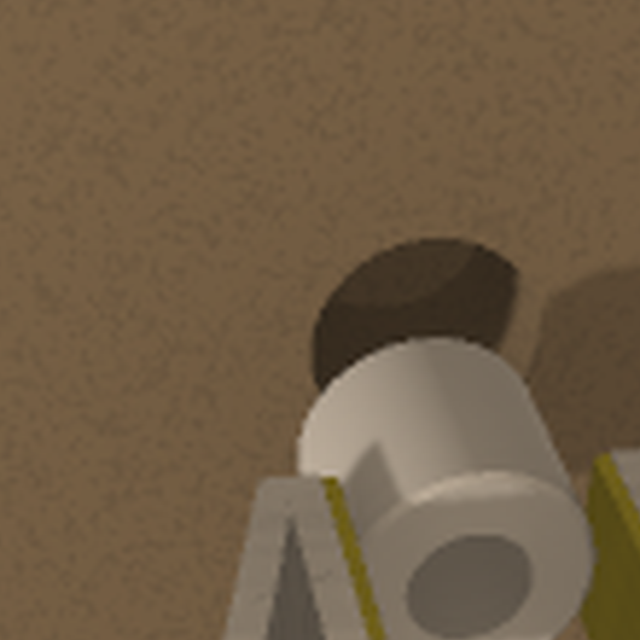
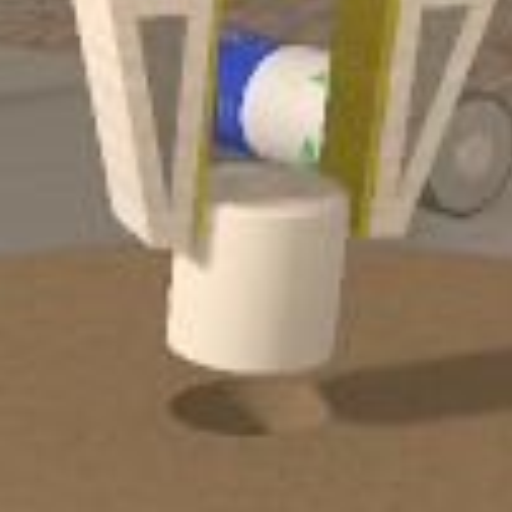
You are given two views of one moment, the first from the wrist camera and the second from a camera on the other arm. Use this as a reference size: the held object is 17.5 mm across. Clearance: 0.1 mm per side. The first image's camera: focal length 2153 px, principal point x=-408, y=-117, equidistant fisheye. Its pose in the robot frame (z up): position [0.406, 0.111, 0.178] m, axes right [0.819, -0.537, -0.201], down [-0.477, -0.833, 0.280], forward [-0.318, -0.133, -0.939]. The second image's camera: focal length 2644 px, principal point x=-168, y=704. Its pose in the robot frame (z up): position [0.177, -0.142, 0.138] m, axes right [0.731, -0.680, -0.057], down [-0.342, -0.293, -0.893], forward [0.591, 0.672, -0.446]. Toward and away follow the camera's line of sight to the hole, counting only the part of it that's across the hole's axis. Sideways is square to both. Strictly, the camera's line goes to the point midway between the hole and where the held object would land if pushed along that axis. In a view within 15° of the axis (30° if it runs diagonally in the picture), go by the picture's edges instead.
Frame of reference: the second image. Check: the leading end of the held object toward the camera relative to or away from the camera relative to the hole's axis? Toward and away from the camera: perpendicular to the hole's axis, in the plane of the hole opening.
toward

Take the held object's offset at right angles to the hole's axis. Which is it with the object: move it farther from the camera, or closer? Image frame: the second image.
Move it farther from the camera, 4 mm.

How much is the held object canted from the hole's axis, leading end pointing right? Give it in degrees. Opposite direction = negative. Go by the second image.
-5

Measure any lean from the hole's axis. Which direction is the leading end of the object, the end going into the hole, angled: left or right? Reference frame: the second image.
left
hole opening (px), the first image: x=427, y=346
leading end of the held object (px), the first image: x=417, y=443
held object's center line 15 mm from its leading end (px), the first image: x=462, y=567
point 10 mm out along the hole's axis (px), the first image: x=447, y=413
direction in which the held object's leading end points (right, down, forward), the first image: [0.12, -0.32, 0.94]
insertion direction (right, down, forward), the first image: [0.20, -0.28, 0.94]
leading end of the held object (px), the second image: x=249, y=344
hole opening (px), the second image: x=250, y=406
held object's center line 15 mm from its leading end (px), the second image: x=263, y=207
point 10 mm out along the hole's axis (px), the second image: x=252, y=318
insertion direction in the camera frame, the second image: [0.06, 0.89, 0.45]
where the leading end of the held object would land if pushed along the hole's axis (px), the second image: x=248, y=418
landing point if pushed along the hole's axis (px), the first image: x=401, y=386

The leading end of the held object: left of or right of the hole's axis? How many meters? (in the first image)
left, 0.003 m

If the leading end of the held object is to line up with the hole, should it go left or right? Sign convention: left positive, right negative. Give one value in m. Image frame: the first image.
-0.003

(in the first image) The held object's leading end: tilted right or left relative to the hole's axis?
left
